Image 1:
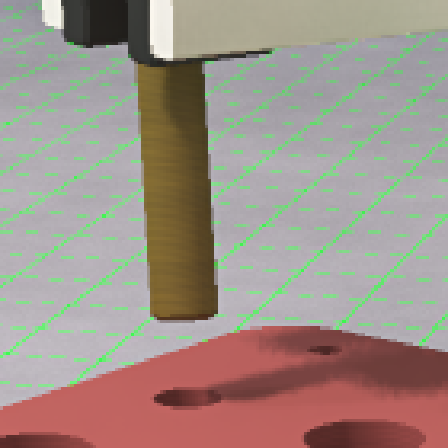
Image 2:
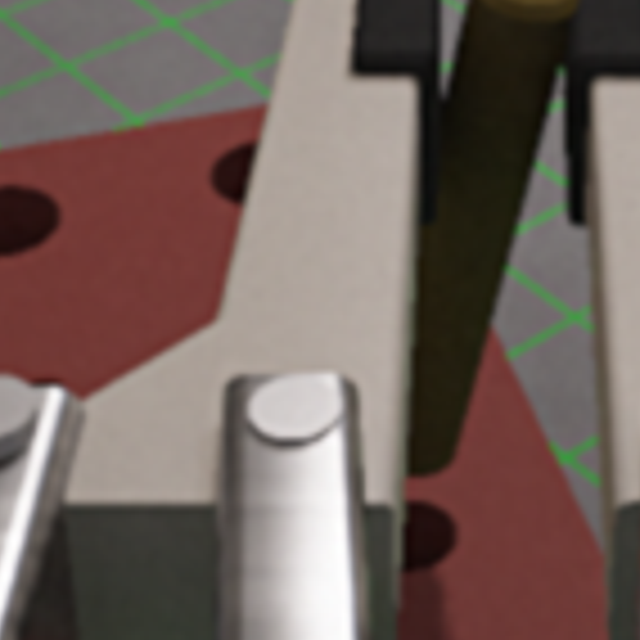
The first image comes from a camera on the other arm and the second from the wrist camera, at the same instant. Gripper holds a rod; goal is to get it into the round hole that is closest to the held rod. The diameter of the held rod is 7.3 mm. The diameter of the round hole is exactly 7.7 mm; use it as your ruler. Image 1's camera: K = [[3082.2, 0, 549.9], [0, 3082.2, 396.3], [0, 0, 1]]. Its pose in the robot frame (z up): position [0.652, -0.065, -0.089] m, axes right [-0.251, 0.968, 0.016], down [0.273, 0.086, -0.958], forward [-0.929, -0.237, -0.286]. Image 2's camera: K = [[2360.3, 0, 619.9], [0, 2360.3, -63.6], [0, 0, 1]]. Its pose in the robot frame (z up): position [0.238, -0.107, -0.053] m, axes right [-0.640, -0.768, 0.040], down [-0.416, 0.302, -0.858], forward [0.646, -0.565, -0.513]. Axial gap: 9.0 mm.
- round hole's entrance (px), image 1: (187, 398)
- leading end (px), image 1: (185, 319)
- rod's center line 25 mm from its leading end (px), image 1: (171, 89)
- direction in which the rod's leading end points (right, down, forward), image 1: [0.05, 0.99, 0.10]
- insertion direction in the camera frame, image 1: [-0.02, 0.96, 0.29]
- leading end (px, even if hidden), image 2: (408, 447)
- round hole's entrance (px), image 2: (409, 535)
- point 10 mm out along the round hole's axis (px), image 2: (408, 438)
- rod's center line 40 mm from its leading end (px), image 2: (514, 33)
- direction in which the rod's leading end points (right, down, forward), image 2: [-0.23, 0.81, 0.55]
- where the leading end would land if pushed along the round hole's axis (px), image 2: (409, 533)
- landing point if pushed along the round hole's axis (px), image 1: (186, 398)
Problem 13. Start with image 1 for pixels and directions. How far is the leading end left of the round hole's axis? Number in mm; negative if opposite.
0.1
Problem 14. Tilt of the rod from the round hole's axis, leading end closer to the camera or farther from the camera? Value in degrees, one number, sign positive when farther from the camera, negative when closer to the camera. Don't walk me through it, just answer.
-11
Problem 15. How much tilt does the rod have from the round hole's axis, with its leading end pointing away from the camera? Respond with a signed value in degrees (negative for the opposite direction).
-11
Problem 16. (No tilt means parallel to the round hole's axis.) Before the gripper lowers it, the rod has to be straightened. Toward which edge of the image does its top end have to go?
Right
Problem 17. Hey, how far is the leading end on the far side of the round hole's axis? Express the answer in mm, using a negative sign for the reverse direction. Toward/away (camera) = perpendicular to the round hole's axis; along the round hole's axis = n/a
-0.1
